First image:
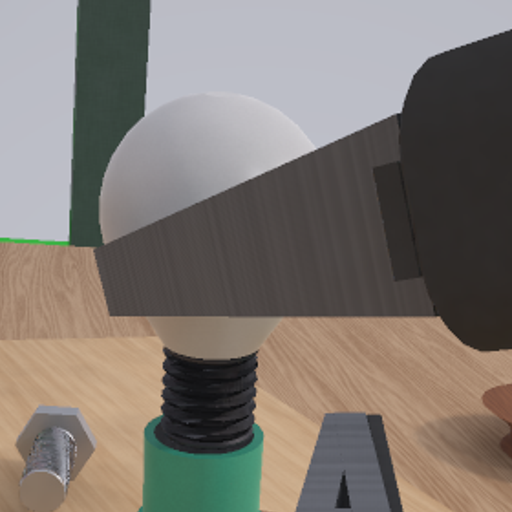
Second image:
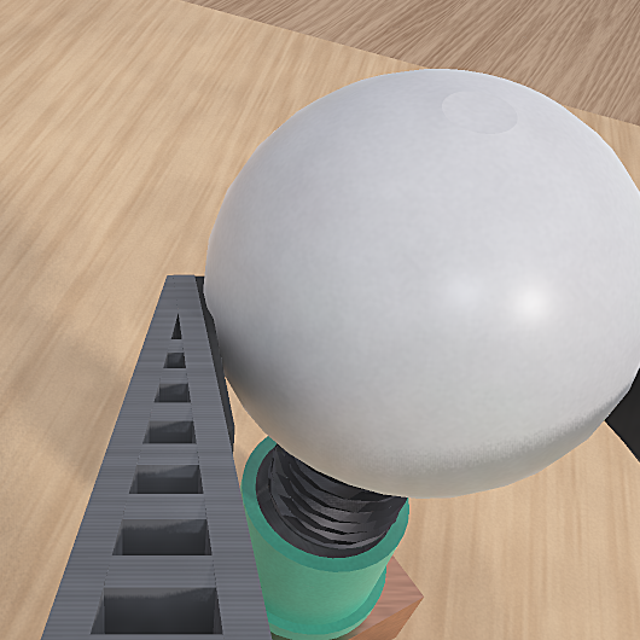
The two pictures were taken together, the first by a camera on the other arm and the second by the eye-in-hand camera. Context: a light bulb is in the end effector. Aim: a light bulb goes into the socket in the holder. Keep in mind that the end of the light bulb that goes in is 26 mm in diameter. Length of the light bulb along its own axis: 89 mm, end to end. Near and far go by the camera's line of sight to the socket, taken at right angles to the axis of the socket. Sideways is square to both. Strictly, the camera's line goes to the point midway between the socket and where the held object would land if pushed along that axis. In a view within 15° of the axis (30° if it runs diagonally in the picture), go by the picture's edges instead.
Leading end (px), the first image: (207, 431)
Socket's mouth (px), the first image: (204, 432)
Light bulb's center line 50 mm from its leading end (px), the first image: (215, 252)
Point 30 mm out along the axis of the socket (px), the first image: (208, 328)
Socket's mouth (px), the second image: (324, 492)
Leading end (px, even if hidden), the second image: (331, 492)
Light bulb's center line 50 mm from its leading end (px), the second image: (394, 330)
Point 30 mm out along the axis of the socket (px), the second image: (357, 406)
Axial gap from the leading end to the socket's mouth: 0.2 mm
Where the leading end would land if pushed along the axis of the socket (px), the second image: (330, 492)
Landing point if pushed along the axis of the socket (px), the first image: (207, 431)
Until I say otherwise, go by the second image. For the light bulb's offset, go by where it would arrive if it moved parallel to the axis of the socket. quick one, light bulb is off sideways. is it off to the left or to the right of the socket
to the right
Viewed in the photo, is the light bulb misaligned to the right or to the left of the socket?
Right
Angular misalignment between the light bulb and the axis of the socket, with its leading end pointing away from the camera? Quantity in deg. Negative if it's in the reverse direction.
0
